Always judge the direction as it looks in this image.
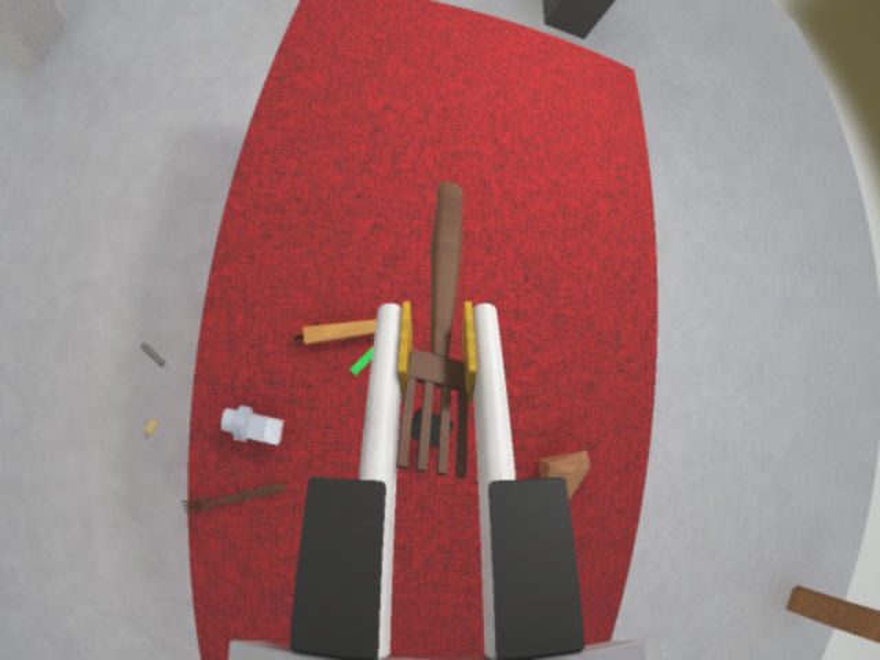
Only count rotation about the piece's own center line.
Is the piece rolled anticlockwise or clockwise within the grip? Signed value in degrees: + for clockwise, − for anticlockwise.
+18.2
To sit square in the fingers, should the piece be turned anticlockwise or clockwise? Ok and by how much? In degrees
anticlockwise, 18.2°
